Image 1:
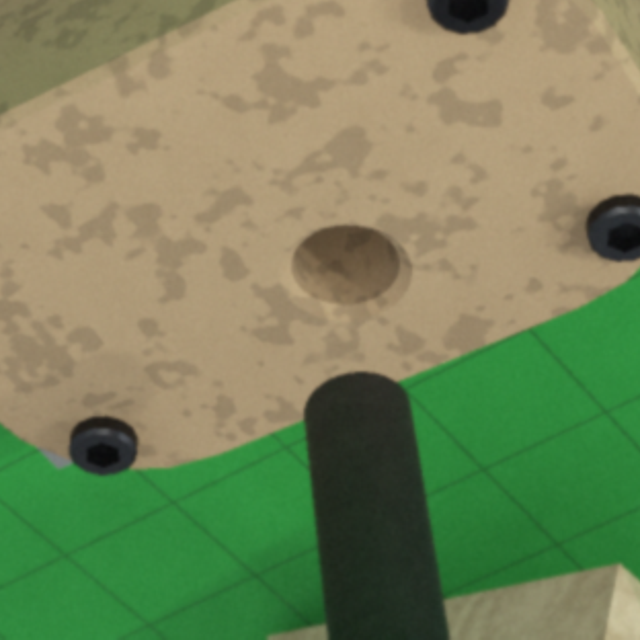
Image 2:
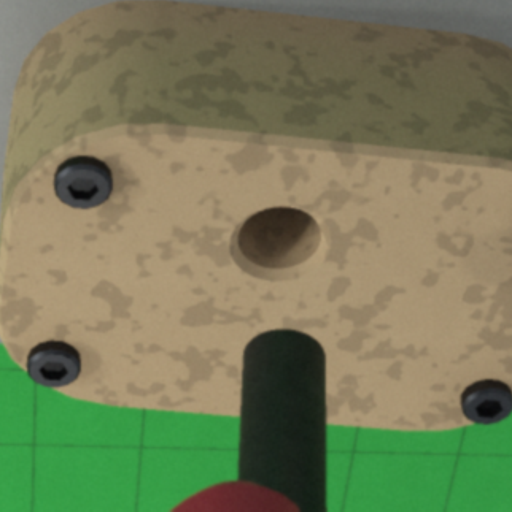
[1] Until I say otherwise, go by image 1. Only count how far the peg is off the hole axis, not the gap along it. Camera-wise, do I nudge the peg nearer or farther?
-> farther

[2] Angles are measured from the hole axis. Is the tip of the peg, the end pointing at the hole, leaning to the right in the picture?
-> No

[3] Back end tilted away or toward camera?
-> toward

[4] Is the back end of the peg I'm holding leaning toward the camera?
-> Yes.

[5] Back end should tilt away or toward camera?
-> away
